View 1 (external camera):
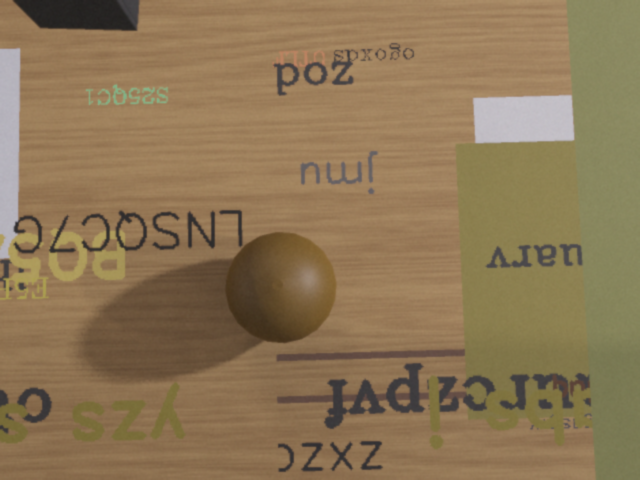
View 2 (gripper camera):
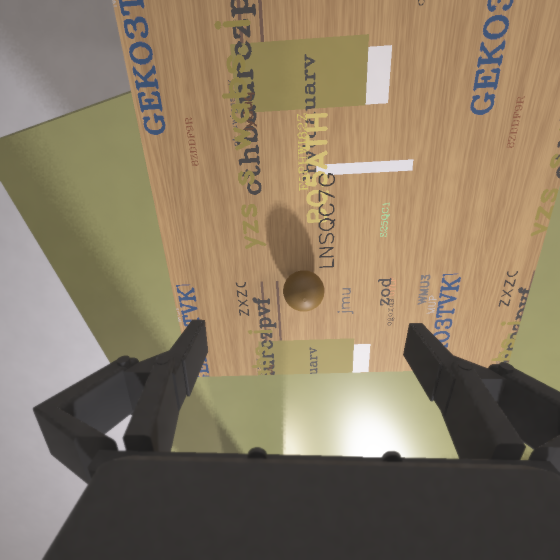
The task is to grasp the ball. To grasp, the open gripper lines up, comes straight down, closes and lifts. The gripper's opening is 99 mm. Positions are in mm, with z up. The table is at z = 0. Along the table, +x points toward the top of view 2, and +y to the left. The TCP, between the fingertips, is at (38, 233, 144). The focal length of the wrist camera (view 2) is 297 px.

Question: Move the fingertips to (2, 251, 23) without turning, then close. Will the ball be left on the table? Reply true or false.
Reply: false

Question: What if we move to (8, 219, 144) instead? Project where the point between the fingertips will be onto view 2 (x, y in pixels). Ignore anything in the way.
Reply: (330, 385)

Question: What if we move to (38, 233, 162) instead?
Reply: (308, 360)
